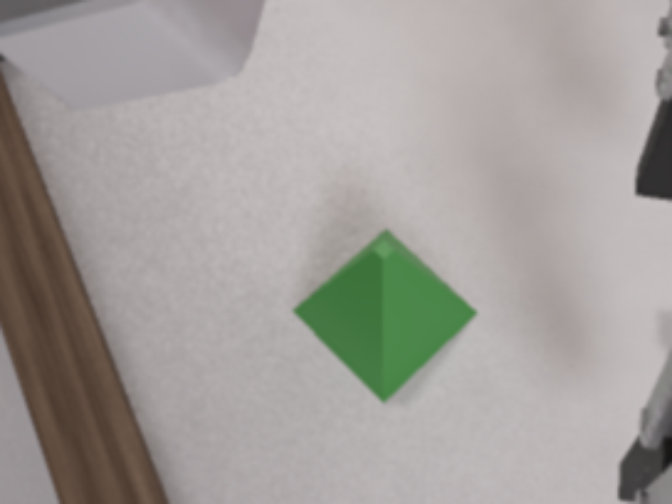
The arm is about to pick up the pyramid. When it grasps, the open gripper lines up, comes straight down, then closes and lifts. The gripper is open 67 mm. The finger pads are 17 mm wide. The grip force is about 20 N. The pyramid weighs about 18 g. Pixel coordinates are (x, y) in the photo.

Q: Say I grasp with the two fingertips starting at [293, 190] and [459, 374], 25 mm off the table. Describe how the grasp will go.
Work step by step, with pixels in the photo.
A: Way in: clear.
The fingers overlap it by 14 mm from their tips.
Width at the pads: 15 mm
Once gripped, the pads press on it about 25° from head-on.
Weight: about 18 g
Center of mass: [384, 296], 1 mm horizontally from the middle of where it's gripped
The pads can hold that.
Answer: It's held firmly, and lifts cleanly.
